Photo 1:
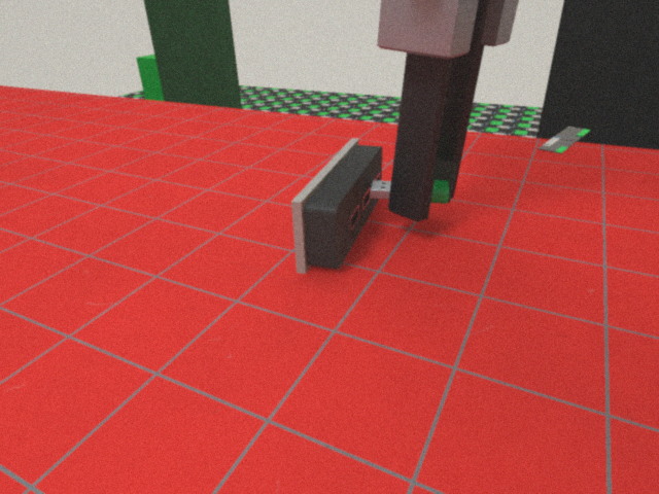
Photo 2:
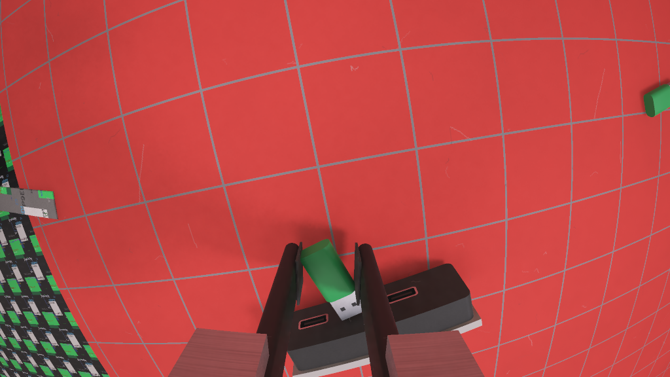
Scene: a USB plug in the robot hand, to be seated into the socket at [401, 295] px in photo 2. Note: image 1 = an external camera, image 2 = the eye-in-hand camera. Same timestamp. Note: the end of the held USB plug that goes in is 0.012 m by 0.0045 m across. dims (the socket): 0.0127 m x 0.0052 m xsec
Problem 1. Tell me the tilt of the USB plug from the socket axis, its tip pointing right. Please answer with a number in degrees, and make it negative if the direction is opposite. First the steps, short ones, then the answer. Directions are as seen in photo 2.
Tip at (354, 312)
30 mm back along its center line: (320, 260)
If it were straight, that would be at (331, 255)
The difference has a component of 11.4 px left
At about 2.51 px/mm, that's 11.4 / 2.51 = 4.5 mm
Its tail end leans asin(4.5 / 30) = 9° that way, so its tip points right
Answer: 9

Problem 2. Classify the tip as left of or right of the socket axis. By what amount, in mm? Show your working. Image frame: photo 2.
Tip at (354, 312), socket at (401, 295)
Gap along the axis ≈ 2.1 mm
Pushed straight in, it lands at (355, 316)
Its miss has a component of 50.6 px left
Scale that way ≈ 2.28 px/mm
Offset = 50.6 / 2.28 = 22.2 mm
Answer: left, 22.2 mm

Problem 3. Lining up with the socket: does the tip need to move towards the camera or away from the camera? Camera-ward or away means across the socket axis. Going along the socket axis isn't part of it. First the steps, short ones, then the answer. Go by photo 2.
Photo 2: tip at (354, 312), socket at (401, 295)
Photo 1: tip at (371, 189), socket at (355, 217)
Let g be the gap along the axis, d the offset away from photo 2's camera, and s the offset to the right in photo 2
s ≈ -22.2 mm
In photo 2 it looks -1.5 mm out along the axis: 0.81 g + 0.59 d + 0.05 s = -1.5
In photo 1 it looks -14.3 mm across the axis (down is positive): 0.86 d + 0.51 s = -14.3
Solving: g = 2.0 mm, d = -3.5 mm
Answer: away

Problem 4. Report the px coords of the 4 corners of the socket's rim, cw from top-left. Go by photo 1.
(358, 206), (358, 216), (351, 228), (351, 218)

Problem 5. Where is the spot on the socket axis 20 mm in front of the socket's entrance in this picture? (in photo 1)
(399, 222)

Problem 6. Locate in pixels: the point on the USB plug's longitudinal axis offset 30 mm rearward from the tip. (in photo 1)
(434, 191)

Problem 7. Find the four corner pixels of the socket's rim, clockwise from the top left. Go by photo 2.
(387, 296), (413, 287), (416, 293), (388, 302)

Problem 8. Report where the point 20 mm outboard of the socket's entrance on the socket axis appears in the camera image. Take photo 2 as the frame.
(390, 258)

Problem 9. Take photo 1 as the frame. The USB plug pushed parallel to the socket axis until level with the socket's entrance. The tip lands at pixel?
(367, 188)

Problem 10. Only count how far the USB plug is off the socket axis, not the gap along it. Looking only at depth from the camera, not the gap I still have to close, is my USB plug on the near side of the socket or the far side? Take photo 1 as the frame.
It's on the far side.

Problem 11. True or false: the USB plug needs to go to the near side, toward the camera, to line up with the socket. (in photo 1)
True
